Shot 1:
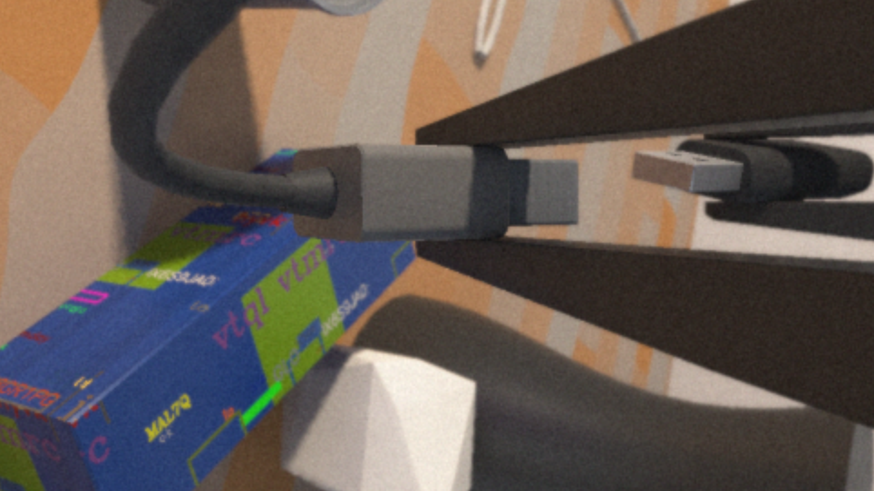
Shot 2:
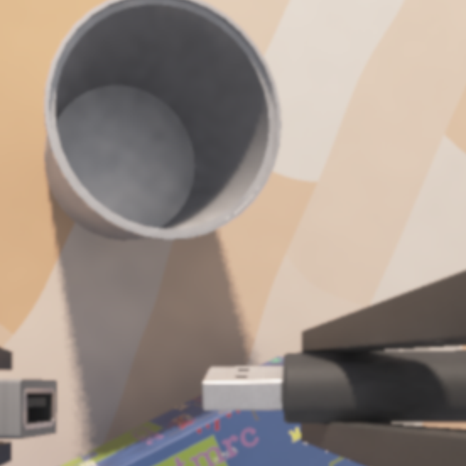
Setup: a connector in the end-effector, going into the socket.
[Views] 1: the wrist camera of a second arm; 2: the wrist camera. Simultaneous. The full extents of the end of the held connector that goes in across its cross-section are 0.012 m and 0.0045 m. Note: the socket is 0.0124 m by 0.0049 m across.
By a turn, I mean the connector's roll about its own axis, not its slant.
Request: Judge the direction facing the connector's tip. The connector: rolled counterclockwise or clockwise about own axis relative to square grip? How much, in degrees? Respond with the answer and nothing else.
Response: 11.9° clockwise
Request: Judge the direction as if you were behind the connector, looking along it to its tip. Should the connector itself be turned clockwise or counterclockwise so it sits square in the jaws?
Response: clockwise
